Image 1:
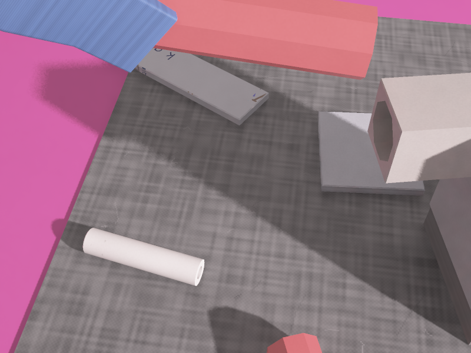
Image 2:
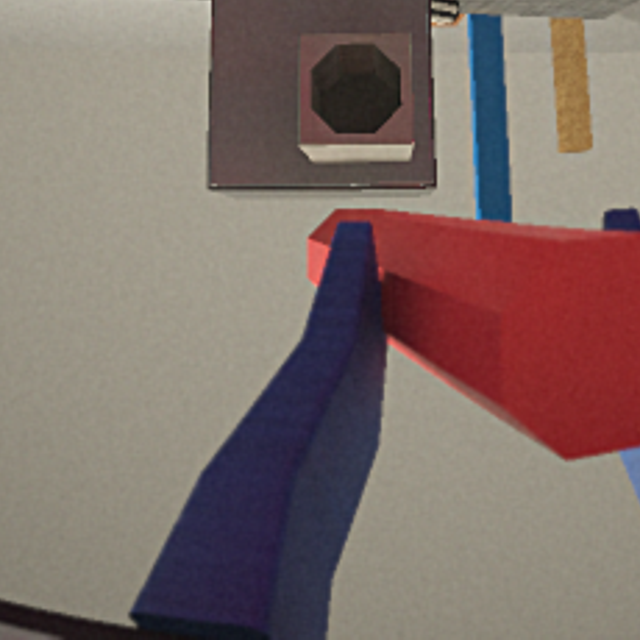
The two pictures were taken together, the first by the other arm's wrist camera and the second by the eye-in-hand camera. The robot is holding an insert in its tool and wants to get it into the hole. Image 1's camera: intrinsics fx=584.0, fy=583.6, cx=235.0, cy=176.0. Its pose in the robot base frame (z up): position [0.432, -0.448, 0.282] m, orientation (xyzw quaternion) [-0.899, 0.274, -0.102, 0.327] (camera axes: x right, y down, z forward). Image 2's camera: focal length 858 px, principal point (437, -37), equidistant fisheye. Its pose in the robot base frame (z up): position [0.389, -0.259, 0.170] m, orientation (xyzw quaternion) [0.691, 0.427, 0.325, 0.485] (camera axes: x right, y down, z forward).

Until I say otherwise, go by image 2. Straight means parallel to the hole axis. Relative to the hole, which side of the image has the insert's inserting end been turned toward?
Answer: Left
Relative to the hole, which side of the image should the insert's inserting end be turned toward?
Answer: Right
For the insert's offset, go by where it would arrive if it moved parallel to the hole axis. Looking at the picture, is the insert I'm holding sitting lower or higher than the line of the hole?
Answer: lower
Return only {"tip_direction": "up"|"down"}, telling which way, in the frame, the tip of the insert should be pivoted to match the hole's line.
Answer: {"tip_direction": "down"}
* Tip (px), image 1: (368, 44)
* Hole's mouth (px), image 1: (382, 131)
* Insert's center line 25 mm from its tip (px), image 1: (286, 31)
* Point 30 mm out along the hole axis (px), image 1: (298, 136)
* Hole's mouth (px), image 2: (355, 88)
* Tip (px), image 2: (356, 257)
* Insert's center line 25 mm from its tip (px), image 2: (385, 268)
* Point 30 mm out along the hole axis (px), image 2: (349, 60)
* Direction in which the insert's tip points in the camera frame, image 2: [-0.30, 0.24, 0.92]
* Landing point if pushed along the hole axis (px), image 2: (358, 256)
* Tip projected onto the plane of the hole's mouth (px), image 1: (407, 42)
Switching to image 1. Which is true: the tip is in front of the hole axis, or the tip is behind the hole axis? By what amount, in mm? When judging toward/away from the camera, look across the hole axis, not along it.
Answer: In front, 26.1 mm
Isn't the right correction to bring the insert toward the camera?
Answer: No
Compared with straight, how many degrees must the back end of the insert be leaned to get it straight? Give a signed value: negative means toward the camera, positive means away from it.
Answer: -7.5°
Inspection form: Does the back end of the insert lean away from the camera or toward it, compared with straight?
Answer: The back end leans 7.5° away from the camera.
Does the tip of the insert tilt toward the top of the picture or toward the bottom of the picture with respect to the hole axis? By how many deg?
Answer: Down, 12.4 degrees
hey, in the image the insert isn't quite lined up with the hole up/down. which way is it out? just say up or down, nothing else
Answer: up
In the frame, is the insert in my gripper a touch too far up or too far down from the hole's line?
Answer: up
